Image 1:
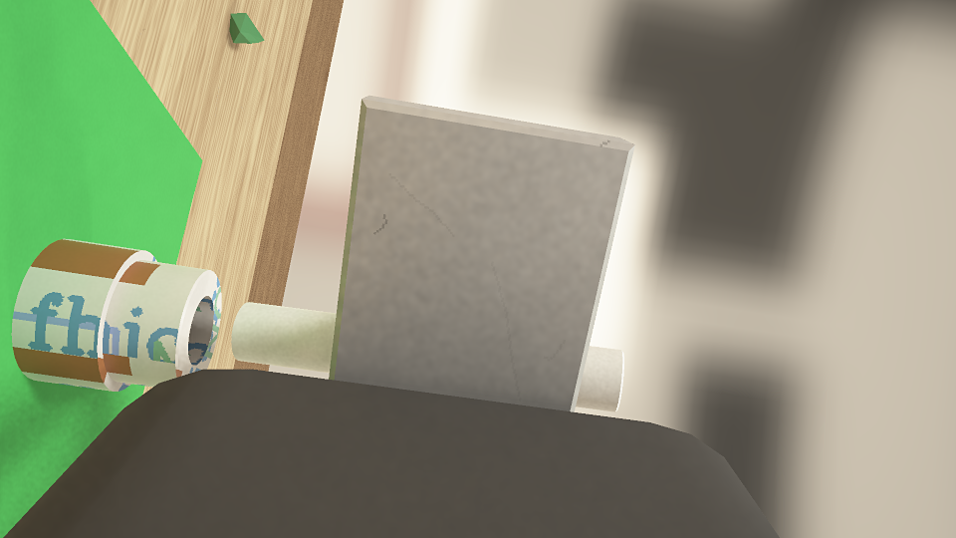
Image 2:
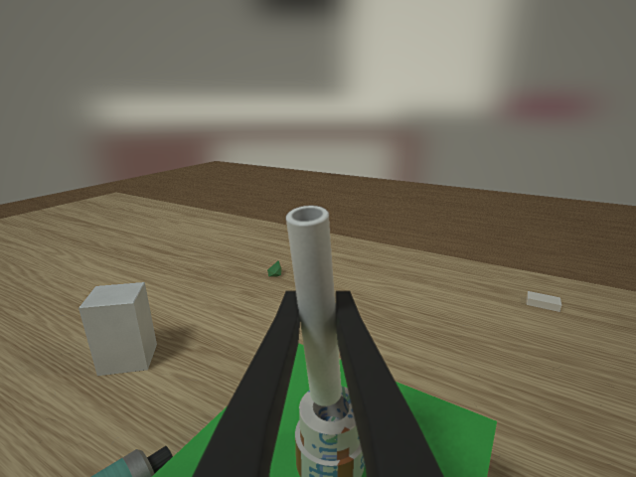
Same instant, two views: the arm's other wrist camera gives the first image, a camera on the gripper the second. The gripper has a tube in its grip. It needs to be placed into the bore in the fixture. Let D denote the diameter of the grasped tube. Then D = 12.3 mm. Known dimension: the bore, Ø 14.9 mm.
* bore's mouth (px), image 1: (201, 330)
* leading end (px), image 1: (244, 331)
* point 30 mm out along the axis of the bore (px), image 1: (342, 351)
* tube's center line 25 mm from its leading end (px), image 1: (360, 346)
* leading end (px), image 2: (325, 392)
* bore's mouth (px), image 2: (331, 406)
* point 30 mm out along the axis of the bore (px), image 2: (331, 345)
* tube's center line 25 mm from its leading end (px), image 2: (321, 346)
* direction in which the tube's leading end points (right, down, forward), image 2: [0.08, 0.87, 0.49]
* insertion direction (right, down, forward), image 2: [0.00, 0.93, 0.36]
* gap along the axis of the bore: 9.6 mm
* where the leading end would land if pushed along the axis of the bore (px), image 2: (325, 410)
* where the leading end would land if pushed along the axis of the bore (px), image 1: (198, 324)
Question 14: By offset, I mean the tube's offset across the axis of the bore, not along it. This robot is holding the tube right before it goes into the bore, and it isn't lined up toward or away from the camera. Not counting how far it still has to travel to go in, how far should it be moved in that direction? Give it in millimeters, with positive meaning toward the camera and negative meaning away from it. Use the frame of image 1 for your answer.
-2.8 mm
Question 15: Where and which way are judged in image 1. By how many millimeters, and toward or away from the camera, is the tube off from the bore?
2.8 mm toward the camera.
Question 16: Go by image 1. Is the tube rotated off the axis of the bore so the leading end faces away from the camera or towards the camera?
away
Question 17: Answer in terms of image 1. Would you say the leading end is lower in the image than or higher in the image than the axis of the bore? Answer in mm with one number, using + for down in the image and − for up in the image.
-1.1
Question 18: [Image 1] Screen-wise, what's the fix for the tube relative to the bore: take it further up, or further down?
Take it further down on the screen.
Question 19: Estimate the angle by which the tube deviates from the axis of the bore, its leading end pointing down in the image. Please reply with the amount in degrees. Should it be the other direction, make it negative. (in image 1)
1
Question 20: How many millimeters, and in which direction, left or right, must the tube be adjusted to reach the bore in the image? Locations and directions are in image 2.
2.1 mm, right
